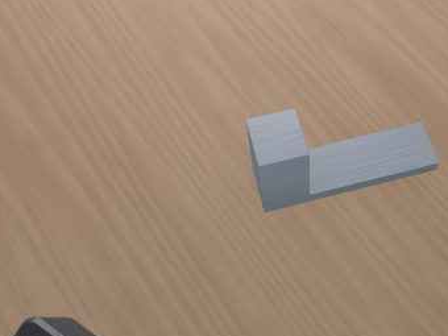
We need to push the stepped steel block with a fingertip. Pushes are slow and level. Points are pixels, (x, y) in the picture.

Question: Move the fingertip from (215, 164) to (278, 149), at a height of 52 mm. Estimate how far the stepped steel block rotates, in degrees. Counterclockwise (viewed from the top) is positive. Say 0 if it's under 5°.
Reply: 0
